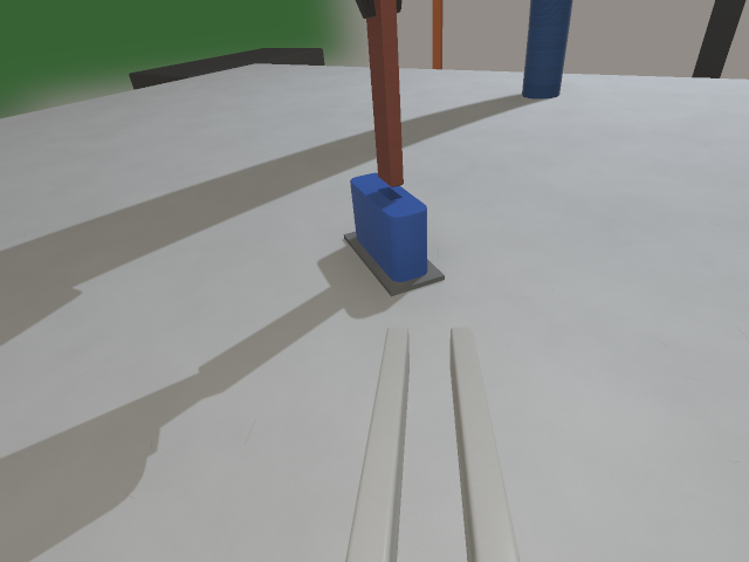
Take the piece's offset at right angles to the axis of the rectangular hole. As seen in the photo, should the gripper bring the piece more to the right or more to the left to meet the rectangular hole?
It should bring it more to the left.
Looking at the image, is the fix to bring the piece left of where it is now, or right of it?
The fix is to bring it left.
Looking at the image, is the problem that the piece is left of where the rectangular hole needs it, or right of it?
It's right of it.
